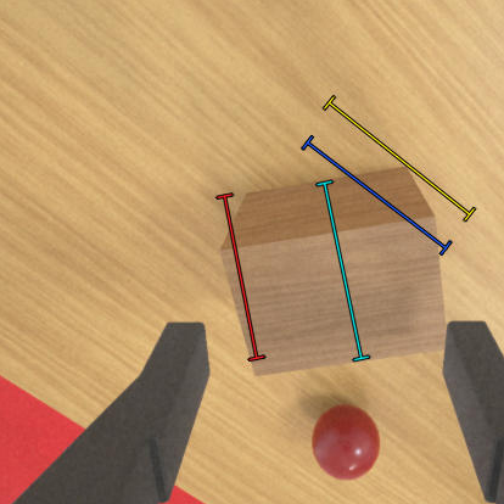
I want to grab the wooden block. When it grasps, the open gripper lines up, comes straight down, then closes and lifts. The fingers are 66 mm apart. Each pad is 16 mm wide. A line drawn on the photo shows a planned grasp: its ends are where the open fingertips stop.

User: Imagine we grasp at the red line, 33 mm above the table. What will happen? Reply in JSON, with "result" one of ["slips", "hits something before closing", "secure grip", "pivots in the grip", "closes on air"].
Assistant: {"result": "secure grip"}
